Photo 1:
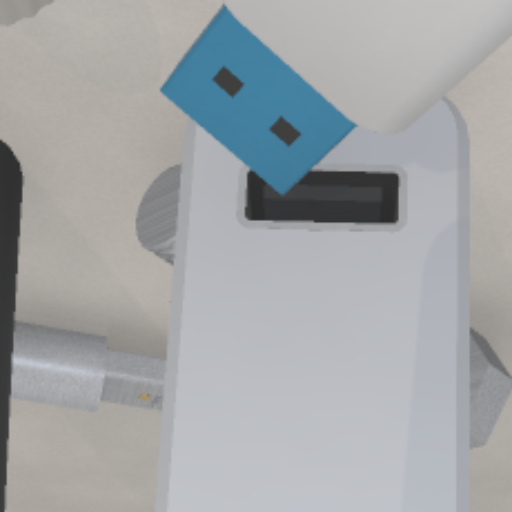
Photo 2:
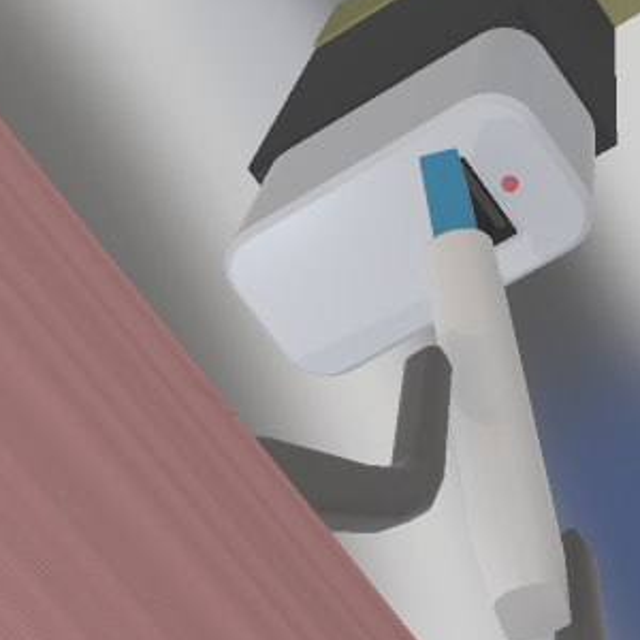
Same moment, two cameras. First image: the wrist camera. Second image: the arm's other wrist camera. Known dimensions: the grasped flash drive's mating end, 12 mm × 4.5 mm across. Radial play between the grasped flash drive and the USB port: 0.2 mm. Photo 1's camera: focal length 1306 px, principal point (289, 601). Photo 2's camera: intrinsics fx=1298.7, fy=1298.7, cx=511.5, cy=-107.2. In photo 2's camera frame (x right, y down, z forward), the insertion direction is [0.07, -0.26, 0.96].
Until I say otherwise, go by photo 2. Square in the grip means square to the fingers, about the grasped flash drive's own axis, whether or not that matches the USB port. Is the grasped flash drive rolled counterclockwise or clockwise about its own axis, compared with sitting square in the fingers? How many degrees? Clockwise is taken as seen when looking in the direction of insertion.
25° clockwise
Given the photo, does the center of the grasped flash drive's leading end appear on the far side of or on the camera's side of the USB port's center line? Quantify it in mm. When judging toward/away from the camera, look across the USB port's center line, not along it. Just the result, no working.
5.8 mm to the camera's side
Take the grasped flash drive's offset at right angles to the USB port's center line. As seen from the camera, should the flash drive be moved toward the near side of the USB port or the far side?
far
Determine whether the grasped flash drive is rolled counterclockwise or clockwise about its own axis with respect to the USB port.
Clockwise
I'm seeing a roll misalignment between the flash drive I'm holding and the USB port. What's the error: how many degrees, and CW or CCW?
24° CW
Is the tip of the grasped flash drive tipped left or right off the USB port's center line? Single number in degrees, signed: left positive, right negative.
20
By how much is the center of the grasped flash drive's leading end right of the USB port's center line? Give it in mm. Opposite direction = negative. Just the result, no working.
-4.0
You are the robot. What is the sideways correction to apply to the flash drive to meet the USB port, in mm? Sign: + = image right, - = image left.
+4.0 mm
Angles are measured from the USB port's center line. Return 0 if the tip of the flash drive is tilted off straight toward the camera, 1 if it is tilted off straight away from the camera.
0
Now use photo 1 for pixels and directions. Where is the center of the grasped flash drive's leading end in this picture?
(233, 127)
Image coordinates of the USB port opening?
(322, 196)
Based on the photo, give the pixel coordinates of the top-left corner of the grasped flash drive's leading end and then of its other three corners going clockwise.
(184, 54), (304, 159), (281, 198), (157, 92)
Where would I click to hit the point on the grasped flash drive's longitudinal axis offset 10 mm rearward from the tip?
(299, 54)
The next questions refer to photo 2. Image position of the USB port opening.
(474, 203)
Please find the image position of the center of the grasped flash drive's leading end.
(445, 180)
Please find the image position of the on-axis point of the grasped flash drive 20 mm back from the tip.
(477, 335)
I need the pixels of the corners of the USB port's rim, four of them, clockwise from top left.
(430, 174), (462, 155), (518, 232), (486, 251)
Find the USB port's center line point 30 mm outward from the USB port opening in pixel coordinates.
(445, 350)
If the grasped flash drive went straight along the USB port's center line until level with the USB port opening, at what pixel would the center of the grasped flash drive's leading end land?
(452, 154)
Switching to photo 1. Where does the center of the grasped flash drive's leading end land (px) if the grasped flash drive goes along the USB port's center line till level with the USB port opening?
(238, 179)
